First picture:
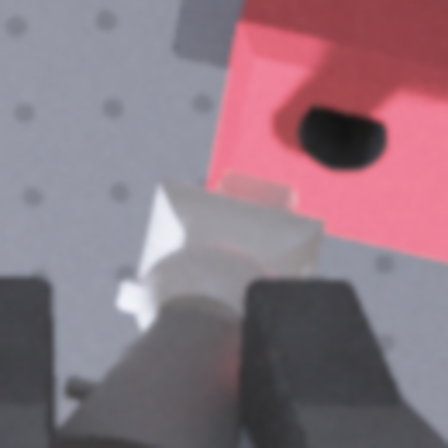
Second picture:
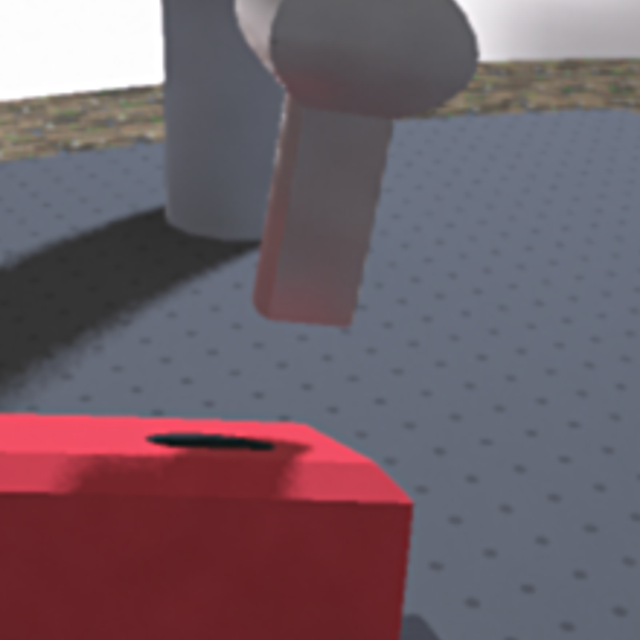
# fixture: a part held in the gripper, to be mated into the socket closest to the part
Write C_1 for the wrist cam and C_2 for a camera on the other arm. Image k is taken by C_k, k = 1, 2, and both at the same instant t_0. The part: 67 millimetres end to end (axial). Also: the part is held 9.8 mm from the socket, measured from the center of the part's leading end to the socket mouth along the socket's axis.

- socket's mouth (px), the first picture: (343, 136)
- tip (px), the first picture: (256, 197)
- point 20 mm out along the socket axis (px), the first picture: (321, 256)
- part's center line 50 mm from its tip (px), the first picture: (180, 379)
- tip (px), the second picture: (302, 311)
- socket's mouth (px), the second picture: (210, 442)
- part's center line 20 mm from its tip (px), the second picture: (349, 56)
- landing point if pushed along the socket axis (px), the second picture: (294, 440)
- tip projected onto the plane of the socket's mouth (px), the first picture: (270, 141)
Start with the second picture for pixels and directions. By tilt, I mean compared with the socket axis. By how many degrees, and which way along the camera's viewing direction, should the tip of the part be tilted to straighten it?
20.8° toward the camera
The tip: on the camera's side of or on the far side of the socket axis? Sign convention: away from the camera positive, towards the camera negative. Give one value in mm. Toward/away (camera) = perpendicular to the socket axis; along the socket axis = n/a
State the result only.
4
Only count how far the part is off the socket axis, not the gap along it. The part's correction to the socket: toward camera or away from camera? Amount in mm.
Toward camera, 4 mm.
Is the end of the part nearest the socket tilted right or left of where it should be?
left
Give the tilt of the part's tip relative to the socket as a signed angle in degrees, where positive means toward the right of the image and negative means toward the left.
-7.1°
